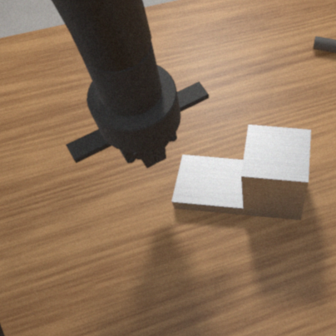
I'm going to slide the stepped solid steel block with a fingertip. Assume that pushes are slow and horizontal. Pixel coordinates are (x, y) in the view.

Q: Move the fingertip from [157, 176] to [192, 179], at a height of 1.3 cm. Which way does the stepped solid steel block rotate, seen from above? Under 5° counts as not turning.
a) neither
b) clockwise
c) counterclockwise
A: a
